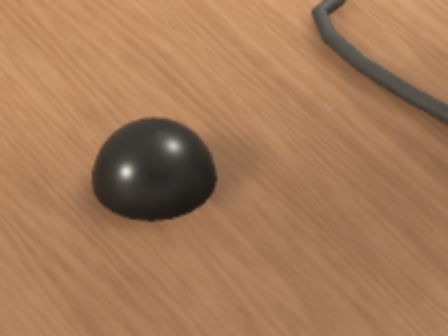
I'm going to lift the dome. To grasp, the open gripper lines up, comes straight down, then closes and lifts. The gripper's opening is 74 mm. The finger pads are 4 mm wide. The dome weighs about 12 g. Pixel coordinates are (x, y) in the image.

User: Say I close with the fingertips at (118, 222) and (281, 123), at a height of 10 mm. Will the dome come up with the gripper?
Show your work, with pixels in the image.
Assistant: Way in: clear.
The fingers overlap it by 5 mm from their tips.
They only catch its edge, so the first finger pushes it aside.
Answer: No.
